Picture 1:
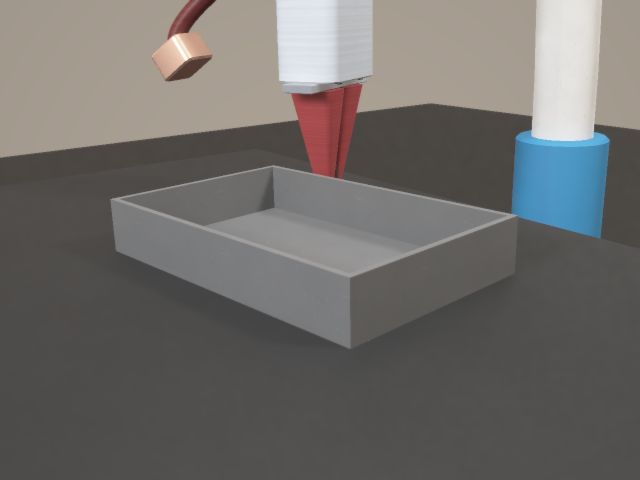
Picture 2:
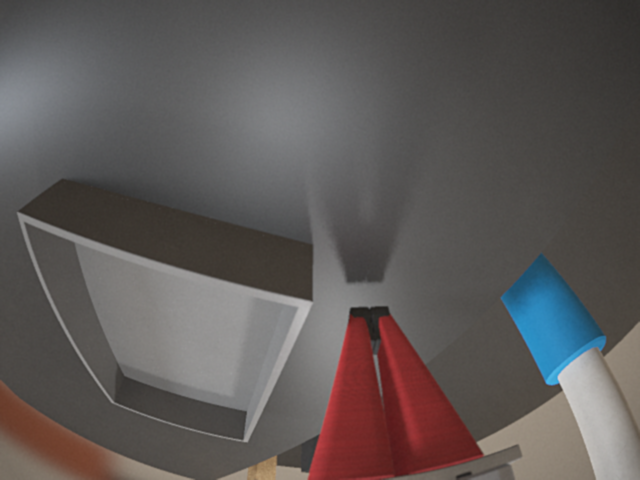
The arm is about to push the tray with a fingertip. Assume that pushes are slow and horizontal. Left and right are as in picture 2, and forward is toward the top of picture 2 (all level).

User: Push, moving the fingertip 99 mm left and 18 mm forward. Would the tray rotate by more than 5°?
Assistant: Yes.

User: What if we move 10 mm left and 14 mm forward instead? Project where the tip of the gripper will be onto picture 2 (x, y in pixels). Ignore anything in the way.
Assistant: (349, 294)
